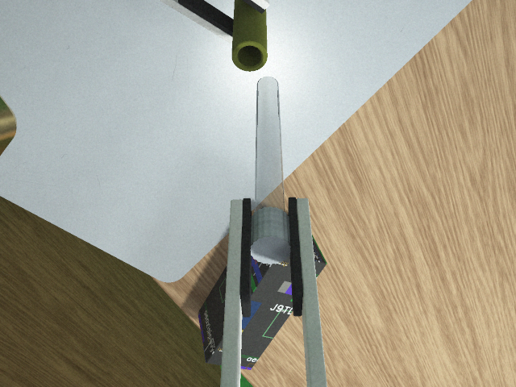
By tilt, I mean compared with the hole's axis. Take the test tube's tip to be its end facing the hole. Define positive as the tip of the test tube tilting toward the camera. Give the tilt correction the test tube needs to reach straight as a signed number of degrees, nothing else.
8.8

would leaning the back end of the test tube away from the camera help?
yes

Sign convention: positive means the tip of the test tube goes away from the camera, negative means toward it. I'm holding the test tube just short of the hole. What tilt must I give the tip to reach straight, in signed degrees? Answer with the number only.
-8.8

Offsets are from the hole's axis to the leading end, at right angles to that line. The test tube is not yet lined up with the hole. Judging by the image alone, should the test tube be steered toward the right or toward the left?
Toward the left

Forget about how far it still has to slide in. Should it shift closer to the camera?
Yes

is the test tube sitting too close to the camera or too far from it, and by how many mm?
too far from the camera, 7 mm

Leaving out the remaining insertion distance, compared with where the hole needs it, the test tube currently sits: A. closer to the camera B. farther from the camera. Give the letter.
B
